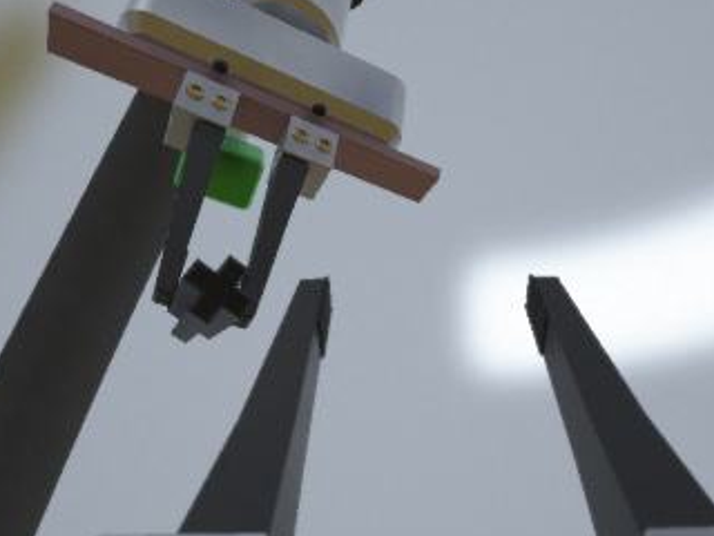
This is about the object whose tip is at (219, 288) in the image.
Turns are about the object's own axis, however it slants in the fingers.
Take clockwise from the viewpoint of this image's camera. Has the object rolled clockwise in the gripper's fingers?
Yes
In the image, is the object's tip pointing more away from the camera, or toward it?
Toward
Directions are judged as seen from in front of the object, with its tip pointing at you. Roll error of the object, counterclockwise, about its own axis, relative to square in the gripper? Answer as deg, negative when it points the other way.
-19
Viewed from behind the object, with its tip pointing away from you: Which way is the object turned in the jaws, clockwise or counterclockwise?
Counterclockwise
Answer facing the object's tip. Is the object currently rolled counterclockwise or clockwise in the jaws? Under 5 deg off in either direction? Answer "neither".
Clockwise
